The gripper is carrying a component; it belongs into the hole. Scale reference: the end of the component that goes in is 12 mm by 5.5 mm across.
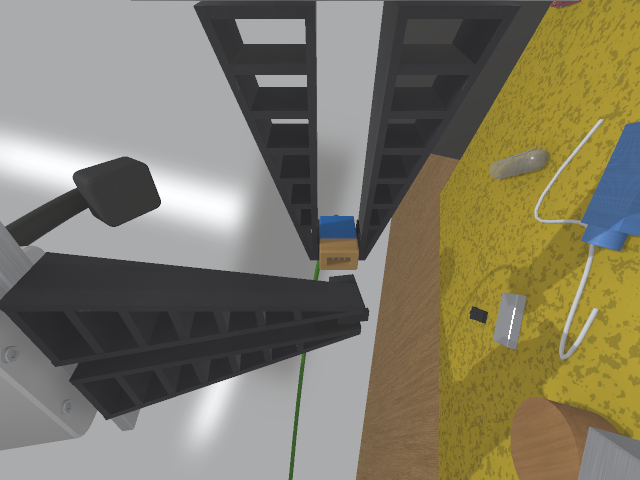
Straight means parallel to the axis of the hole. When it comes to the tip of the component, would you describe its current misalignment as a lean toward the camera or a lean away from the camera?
Away
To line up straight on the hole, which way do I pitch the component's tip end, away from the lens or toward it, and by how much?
Toward the lens, 4°
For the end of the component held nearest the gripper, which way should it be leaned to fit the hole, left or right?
left
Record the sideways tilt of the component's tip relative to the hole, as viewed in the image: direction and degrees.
Left, 9°
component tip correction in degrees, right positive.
9
